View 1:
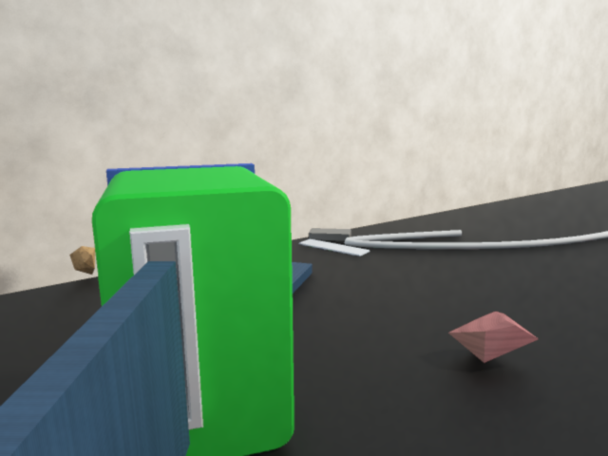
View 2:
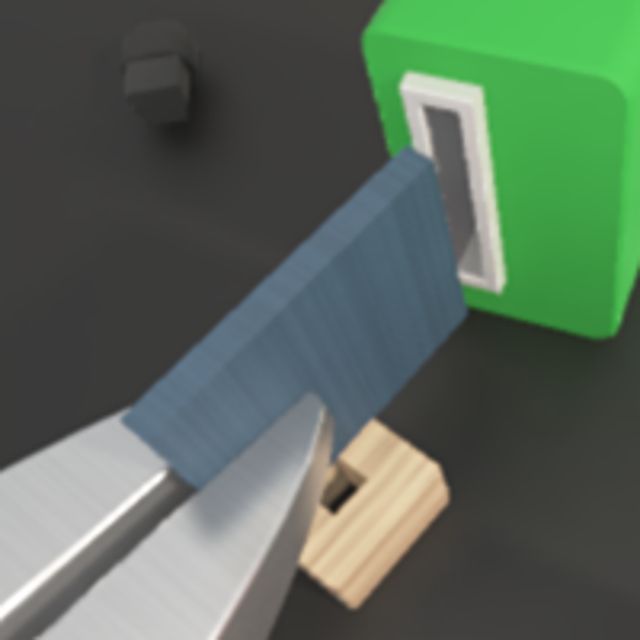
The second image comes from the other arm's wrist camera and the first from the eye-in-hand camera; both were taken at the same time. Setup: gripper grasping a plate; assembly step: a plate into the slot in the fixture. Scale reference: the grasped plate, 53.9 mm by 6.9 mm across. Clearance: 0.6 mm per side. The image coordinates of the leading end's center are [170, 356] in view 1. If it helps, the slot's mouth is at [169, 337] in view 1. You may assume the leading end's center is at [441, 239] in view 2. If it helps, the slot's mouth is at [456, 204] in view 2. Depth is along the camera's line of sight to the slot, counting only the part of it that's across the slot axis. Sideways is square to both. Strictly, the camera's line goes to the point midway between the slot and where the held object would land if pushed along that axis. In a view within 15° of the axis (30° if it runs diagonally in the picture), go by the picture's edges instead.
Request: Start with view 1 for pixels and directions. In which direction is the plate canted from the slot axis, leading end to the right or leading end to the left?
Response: Right

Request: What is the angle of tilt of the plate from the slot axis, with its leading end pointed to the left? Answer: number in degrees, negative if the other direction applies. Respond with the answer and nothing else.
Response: -18

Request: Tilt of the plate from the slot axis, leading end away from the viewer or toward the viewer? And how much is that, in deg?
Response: Toward, 1 degree

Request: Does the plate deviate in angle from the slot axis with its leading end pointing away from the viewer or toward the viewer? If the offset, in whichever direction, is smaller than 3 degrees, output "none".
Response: none

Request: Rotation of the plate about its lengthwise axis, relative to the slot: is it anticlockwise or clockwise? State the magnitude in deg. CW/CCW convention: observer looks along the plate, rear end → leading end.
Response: 0 degrees

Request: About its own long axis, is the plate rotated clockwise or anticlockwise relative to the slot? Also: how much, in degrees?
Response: 0 degrees

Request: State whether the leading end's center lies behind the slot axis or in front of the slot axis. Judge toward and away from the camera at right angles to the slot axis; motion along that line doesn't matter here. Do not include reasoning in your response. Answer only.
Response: Behind
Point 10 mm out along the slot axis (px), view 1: [170, 353]
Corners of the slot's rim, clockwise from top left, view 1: [145, 244], [176, 242], [189, 419], [161, 424]
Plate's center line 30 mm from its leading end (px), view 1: [128, 432]
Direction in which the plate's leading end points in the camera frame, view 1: [0.02, -0.26, 0.97]
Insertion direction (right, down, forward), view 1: [-0.30, -0.22, 0.93]
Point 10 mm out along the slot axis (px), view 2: [439, 237]
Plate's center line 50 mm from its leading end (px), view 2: [282, 404]
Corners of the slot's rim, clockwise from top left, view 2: [420, 105], [458, 113], [484, 281], [454, 273]
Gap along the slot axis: 9.4 mm
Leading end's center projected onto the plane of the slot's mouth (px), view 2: [456, 207]
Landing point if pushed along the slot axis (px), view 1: [169, 341]
